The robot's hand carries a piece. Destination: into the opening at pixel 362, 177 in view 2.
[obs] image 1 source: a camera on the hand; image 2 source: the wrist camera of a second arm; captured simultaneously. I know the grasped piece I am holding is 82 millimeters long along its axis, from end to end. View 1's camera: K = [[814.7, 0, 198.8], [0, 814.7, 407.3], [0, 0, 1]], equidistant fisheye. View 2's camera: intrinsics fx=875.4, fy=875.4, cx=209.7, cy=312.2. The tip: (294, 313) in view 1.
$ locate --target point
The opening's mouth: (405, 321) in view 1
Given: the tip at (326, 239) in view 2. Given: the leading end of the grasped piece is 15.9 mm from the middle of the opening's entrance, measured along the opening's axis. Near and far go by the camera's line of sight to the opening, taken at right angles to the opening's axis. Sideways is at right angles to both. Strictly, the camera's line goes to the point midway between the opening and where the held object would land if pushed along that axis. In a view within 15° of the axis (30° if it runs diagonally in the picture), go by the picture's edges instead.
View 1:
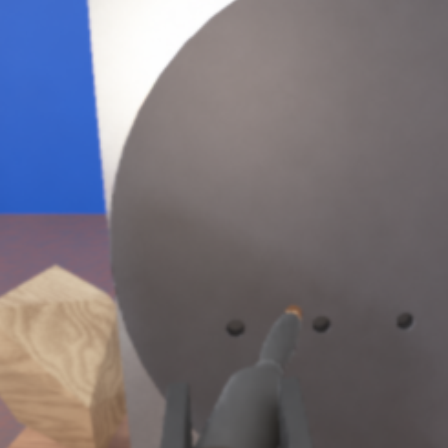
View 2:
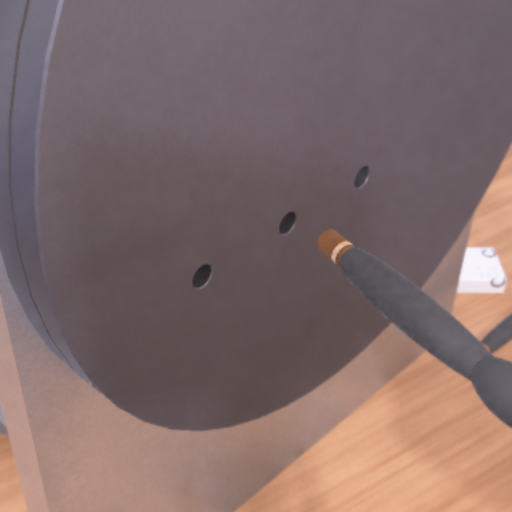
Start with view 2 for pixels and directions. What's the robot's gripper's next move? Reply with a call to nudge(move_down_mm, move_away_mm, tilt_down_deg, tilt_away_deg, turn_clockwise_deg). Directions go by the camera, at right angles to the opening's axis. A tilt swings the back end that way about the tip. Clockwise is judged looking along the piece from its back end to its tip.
nudge(-13.2, 30.0, -8, 10, 0)
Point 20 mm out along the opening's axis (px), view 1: (422, 347)
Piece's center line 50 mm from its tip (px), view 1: (258, 397)
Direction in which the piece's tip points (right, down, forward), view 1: [0.24, -0.42, 0.87]
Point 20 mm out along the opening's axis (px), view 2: (444, 216)
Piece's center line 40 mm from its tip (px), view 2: (498, 382)
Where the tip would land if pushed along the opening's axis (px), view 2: (258, 202)
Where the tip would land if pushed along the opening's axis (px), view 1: (288, 294)
